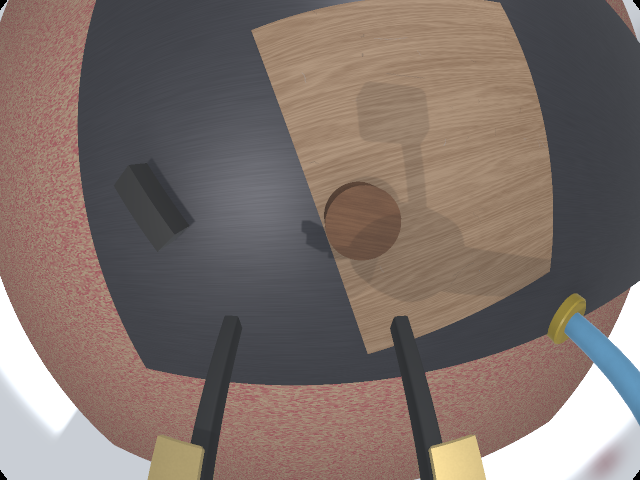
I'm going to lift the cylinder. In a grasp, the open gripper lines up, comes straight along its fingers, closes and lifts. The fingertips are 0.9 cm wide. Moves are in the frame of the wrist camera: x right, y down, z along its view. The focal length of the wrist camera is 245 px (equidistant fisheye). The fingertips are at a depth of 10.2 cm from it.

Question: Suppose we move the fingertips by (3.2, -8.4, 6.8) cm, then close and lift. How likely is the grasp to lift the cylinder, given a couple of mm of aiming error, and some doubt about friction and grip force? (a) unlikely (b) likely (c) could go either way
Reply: a
